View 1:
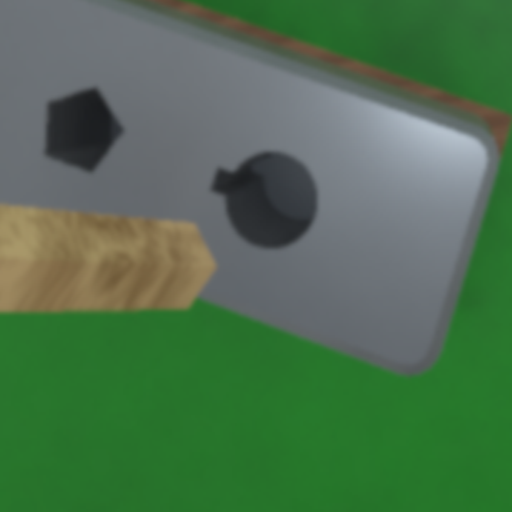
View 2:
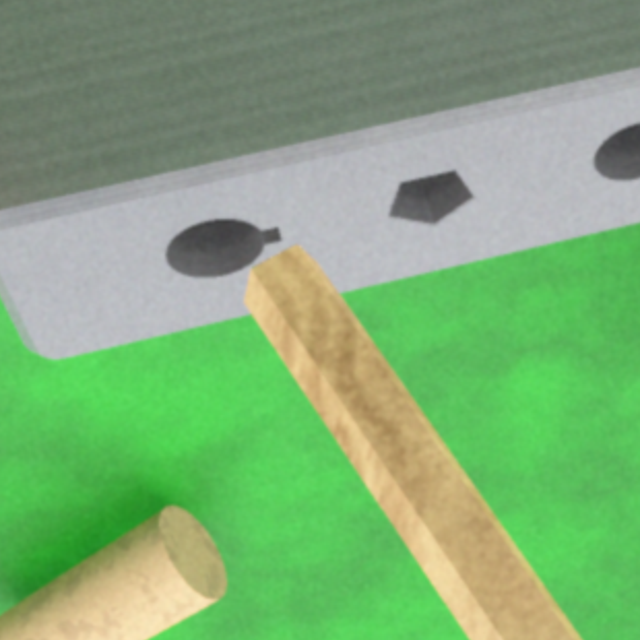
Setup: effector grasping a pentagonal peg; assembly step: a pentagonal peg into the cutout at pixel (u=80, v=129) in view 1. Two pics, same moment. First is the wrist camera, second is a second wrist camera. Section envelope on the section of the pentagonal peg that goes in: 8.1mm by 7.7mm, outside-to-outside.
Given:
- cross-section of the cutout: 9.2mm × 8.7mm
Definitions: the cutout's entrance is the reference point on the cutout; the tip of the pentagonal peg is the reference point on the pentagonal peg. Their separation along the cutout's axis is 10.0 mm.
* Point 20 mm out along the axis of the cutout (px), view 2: [476, 359]
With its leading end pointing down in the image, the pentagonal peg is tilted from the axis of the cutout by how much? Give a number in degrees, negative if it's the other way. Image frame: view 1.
8
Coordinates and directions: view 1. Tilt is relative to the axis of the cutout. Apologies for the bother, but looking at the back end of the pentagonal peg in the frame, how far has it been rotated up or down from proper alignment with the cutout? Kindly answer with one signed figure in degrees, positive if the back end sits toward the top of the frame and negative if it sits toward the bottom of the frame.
+8°
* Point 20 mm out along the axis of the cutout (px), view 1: [25, 138]
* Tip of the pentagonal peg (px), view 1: [179, 264]
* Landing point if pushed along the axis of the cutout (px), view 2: [259, 192]
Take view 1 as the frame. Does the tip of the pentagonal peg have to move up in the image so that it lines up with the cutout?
Yes
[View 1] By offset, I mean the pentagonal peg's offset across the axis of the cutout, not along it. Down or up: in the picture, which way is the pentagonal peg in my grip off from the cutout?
down
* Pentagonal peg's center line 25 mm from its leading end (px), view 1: [44, 259]
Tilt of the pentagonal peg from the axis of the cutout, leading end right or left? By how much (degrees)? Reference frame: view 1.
Right, 16°
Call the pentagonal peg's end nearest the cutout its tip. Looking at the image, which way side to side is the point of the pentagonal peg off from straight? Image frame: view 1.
Right
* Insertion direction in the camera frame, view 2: [-0.28, -0.81, 0.52]
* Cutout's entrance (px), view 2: [430, 199]
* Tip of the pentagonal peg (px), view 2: [278, 273]
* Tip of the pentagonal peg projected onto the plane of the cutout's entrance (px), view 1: [198, 252]
